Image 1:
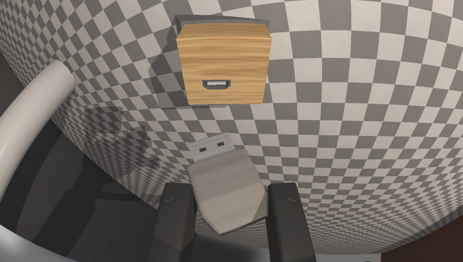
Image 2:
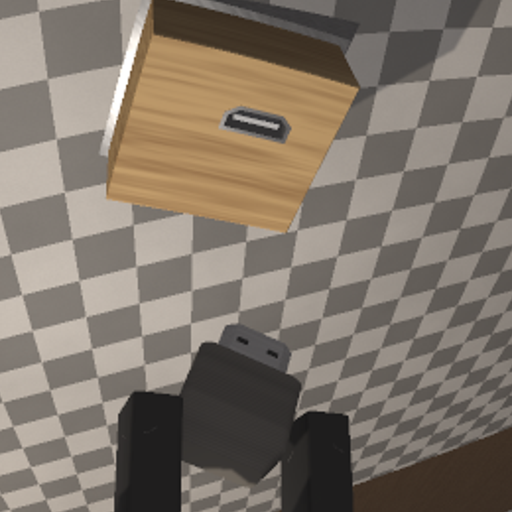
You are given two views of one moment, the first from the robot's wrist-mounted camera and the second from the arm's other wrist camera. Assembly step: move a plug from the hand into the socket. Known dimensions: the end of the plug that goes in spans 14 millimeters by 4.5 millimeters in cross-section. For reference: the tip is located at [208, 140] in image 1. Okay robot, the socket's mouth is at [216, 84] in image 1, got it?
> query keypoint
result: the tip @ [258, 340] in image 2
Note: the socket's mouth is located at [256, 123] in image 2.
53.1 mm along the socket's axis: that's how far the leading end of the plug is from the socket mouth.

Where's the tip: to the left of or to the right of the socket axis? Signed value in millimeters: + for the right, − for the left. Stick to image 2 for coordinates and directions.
-8.5
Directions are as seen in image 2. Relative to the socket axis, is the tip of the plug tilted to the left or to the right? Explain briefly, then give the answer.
Tip at [258, 340]
30 mm back along its center line: [219, 458]
If it were straight, that would be at [279, 475]
The difference has a component of 54.9 px to the left
At about 5.95 px/mm, that's 54.9 / 5.95 = 9.2 mm
Its rear end leans asin(9.2 / 30) = 18° that way, so its tip points to the right
=> right
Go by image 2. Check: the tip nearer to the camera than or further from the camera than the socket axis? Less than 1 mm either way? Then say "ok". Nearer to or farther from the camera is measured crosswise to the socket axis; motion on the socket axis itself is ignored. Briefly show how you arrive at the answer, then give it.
Image 2: tip at [258, 340], socket at [256, 123]
Image 1: tip at [208, 140], socket at [216, 84]
Let g be the gap along the axis, d the offset away from image 2's camera, and s the offset to the right in image 2
s ≈ -8.5 mm
In image 2 it looks 40.4 mm out along the axis: 0.55 g + 0.84 d + 0.04 s = 40.4
In image 1 it looks 19.5 mm out along the axis: 0.61 g - 0.65 d + 0.46 s = 19.5
Solving: g = 53.0 mm, d = 13.8 mm
=> further
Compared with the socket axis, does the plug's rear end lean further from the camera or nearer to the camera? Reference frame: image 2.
nearer
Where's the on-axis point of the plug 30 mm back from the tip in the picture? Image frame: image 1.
[241, 222]
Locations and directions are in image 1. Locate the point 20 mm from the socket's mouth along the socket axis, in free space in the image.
[214, 107]
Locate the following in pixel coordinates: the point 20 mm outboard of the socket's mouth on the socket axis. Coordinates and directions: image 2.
[268, 173]
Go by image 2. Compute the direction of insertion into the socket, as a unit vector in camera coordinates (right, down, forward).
[-0.09, -0.78, 0.62]
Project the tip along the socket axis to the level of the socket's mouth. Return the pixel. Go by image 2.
[231, 176]
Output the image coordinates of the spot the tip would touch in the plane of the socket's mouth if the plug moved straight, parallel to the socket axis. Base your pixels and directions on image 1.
[216, 61]
